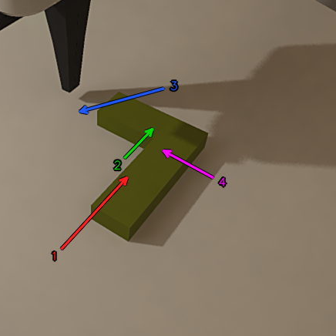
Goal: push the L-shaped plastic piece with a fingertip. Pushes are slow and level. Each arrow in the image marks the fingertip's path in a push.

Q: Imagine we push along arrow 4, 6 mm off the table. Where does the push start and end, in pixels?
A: From (212, 177) to (163, 150)

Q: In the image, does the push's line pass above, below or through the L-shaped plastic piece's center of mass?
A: Above it

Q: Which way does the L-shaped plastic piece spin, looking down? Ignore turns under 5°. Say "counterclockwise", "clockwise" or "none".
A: counterclockwise
